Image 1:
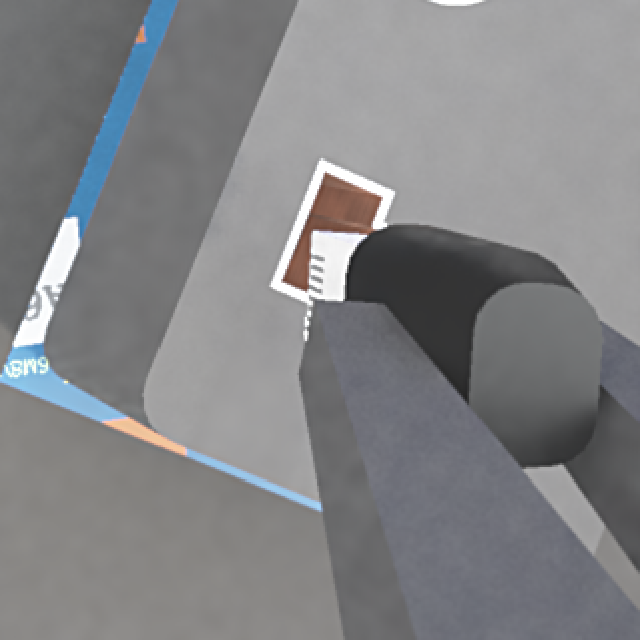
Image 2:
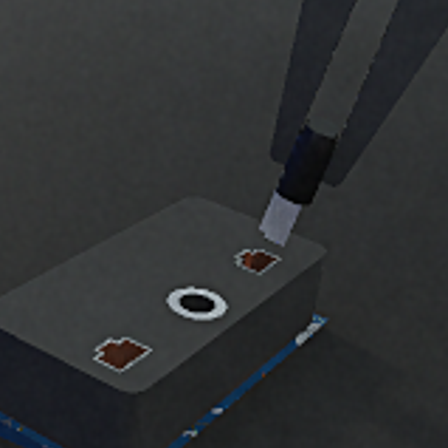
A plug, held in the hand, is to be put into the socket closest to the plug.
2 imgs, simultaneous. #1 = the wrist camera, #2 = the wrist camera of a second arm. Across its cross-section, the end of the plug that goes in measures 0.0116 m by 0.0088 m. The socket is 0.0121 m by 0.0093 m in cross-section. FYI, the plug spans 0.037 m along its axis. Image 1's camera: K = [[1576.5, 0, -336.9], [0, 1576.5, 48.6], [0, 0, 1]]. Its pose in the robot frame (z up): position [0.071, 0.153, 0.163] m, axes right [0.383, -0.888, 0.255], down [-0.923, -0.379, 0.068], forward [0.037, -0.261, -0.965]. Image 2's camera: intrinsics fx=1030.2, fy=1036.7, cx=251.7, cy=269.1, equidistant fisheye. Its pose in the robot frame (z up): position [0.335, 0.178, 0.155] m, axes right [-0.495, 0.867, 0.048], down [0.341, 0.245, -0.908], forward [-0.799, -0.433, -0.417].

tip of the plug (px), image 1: (342, 293)
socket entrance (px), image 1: (332, 238)
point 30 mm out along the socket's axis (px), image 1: (538, 289)
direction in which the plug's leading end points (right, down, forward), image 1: [0.06, 0.00, 1.00]
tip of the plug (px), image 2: (276, 234)
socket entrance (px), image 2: (258, 261)
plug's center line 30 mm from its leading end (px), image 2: (313, 148)
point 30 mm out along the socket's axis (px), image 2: (274, 169)
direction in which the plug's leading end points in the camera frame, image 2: [-0.35, 0.81, 0.48]
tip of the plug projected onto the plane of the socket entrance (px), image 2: (272, 257)
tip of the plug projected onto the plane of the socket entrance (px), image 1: (296, 279)
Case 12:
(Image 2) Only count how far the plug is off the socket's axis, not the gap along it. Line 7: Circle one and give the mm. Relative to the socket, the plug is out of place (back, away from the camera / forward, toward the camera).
Back, away from the camera, 3.9 mm
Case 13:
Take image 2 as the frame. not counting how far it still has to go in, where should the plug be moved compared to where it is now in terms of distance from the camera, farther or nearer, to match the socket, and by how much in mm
nearer, 3.9 mm
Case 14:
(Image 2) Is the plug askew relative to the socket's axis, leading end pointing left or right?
left
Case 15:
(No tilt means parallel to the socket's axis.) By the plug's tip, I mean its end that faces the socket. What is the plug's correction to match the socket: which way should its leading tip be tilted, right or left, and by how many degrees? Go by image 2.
Right, 12 degrees
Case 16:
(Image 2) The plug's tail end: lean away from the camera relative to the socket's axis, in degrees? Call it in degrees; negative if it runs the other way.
-1
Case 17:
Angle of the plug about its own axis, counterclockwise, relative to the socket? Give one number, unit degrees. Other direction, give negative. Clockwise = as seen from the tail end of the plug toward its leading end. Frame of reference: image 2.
+19
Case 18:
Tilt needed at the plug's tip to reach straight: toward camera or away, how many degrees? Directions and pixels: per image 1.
Toward, 11°
